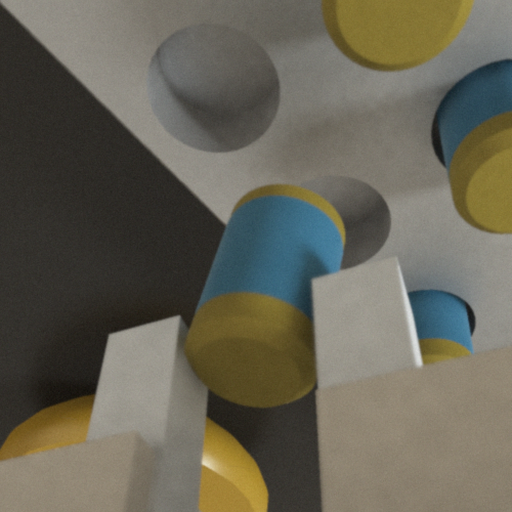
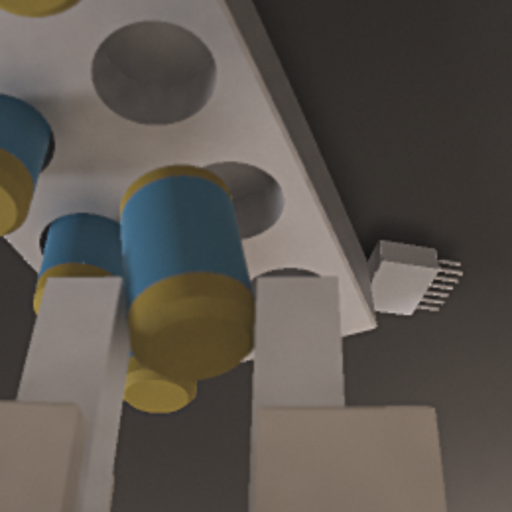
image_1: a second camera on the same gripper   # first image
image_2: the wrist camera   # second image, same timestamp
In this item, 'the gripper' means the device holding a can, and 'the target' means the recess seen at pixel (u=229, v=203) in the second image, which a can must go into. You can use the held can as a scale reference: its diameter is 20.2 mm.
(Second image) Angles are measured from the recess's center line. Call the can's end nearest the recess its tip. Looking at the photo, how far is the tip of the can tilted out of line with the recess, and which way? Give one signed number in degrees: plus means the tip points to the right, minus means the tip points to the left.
-9°

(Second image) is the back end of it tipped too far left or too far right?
right

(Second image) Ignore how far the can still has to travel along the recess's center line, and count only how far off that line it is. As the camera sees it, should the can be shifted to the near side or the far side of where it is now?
the far side

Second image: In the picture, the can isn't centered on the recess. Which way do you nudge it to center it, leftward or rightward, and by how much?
Rightward, 10.8 mm
